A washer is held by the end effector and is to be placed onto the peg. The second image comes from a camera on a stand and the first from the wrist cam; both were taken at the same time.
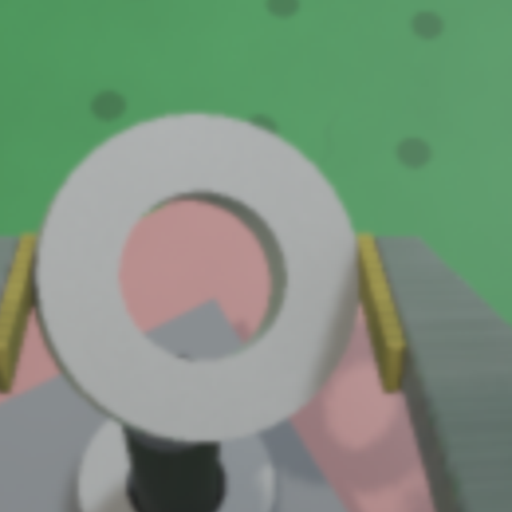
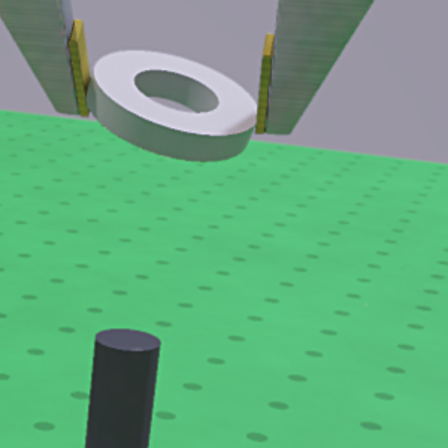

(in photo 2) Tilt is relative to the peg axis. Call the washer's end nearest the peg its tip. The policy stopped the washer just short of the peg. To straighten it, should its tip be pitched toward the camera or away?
Its tip should be pitched toward the camera.
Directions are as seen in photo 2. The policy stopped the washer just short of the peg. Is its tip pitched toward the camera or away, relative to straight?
Its tip is pitched away from the camera.
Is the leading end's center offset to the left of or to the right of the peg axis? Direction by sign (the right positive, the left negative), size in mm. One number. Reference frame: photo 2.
+3
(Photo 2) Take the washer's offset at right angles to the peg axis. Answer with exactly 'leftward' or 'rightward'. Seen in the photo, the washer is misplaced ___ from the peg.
rightward
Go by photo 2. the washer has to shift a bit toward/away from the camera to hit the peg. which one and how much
away, 2 mm
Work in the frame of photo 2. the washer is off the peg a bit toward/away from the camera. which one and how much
toward, 2 mm
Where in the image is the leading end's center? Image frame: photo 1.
(190, 282)
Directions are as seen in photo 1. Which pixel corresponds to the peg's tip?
(169, 401)
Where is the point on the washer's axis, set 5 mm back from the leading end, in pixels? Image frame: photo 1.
(202, 276)
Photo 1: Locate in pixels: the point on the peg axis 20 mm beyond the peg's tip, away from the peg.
(165, 351)
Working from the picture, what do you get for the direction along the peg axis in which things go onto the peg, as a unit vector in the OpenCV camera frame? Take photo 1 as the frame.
[0.00, 0.61, 0.79]
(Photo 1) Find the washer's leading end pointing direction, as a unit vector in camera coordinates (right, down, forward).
[-0.24, 0.37, 0.90]
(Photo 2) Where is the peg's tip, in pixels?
(127, 339)
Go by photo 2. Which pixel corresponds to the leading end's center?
(166, 118)
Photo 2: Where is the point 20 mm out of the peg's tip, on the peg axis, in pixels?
(138, 242)
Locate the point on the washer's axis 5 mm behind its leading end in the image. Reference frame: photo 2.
(175, 94)
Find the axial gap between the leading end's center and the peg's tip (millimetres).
44
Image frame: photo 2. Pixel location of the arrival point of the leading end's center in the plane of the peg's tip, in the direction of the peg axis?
(141, 343)
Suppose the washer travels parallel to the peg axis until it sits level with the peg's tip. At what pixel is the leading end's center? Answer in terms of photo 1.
(193, 412)
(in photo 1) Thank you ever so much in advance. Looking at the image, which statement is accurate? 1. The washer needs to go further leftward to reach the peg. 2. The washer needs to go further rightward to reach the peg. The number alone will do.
1
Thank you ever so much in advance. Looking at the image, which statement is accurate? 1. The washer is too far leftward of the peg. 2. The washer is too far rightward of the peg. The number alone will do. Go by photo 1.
2
